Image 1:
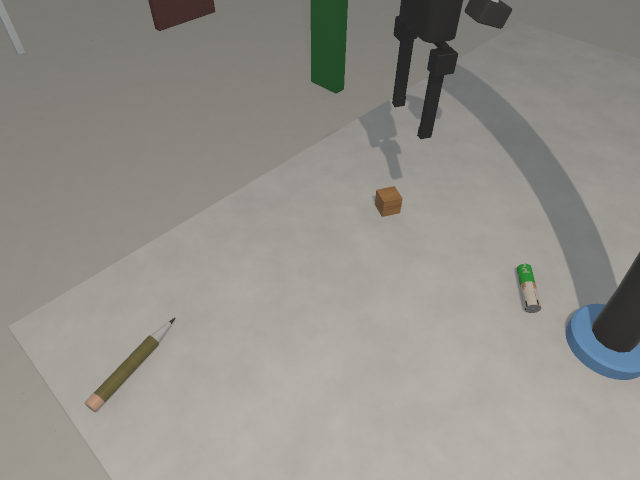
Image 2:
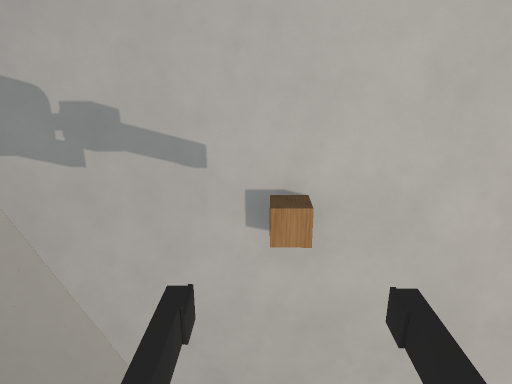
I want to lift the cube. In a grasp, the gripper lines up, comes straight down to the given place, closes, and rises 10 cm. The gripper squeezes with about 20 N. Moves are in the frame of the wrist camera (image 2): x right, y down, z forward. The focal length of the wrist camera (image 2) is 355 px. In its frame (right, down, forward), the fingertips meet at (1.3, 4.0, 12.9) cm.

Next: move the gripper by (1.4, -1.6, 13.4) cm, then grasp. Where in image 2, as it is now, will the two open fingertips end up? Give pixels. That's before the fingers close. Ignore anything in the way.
(244, 224) and (339, 225)

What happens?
It's held firmly, and lifts cleanly.

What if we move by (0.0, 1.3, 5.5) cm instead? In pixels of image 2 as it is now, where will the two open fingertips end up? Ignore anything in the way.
(212, 293) and (348, 295)

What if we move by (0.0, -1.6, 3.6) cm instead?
(207, 243) and (358, 244)

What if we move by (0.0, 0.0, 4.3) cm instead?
(210, 274) and (354, 275)
